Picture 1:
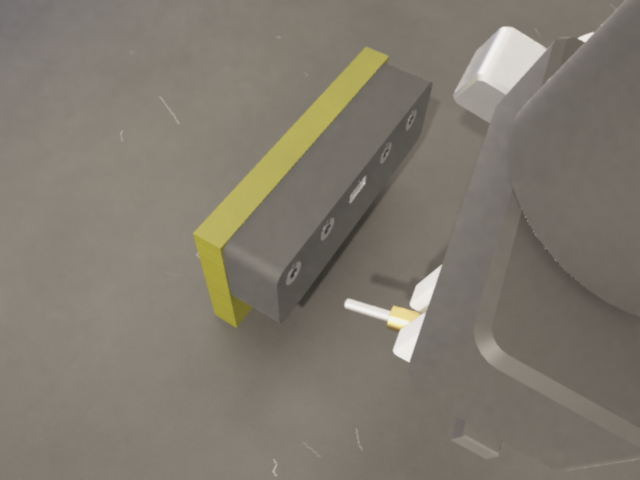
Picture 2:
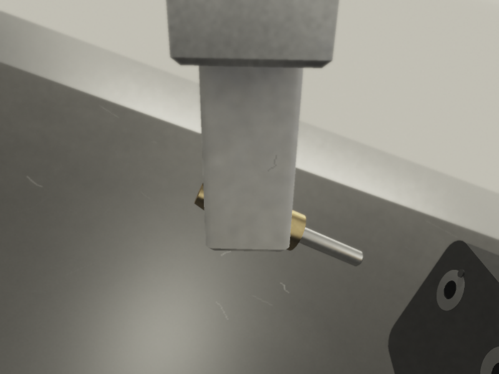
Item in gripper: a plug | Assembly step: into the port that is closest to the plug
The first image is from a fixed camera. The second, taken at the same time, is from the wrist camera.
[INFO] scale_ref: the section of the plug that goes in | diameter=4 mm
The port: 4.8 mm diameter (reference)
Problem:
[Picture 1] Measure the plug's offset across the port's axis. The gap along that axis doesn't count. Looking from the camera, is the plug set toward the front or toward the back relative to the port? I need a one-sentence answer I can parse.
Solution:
It is set toward the back.

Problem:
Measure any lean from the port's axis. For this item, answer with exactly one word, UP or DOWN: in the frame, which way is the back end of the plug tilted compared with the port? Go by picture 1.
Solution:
UP
